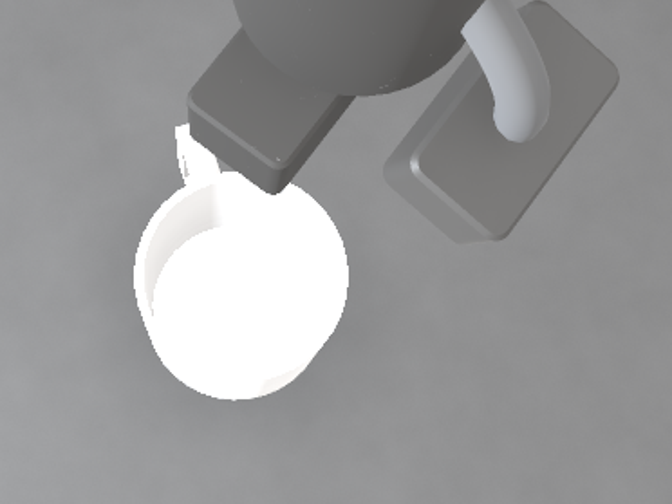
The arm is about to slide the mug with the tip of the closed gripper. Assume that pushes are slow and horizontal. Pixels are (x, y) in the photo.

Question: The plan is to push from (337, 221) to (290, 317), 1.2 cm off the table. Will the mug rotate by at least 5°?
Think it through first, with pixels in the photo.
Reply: In the photo, it goes mostly down.
The center of mass is at (234, 282). Projected to the push's height, it's at (232, 292).
The push's line passes right of the center of mass.
Pushing down, right of the center of mass, turns it clockwise.
Answer: Yes
